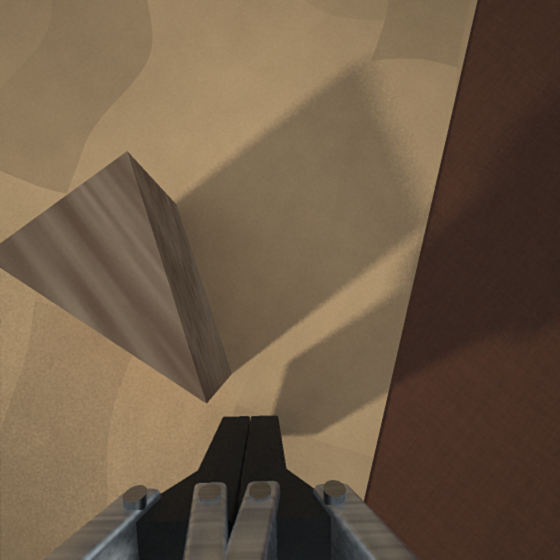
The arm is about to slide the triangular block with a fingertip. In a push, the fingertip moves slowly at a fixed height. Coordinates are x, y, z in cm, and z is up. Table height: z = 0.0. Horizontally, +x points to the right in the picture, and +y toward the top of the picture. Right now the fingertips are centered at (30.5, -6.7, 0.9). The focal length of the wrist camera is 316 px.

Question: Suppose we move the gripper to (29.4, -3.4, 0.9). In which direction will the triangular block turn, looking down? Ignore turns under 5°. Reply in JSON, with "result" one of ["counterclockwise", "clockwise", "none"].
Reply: {"result": "counterclockwise"}

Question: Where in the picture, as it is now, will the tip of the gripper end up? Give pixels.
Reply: (219, 338)

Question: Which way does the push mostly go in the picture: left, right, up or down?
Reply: up

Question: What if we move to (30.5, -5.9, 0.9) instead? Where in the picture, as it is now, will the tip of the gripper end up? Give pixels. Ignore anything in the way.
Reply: (251, 417)
